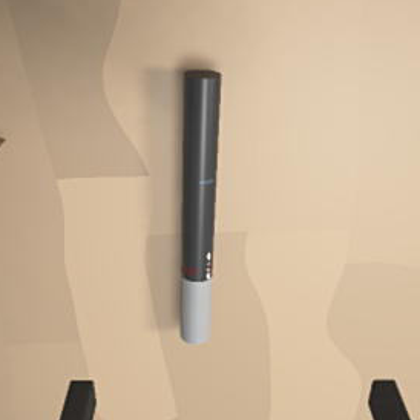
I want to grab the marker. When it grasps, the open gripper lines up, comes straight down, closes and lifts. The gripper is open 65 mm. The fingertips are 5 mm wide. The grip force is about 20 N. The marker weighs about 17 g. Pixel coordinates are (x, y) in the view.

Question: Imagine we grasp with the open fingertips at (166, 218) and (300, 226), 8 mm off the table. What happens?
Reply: It's held firmly, and lifts cleanly.
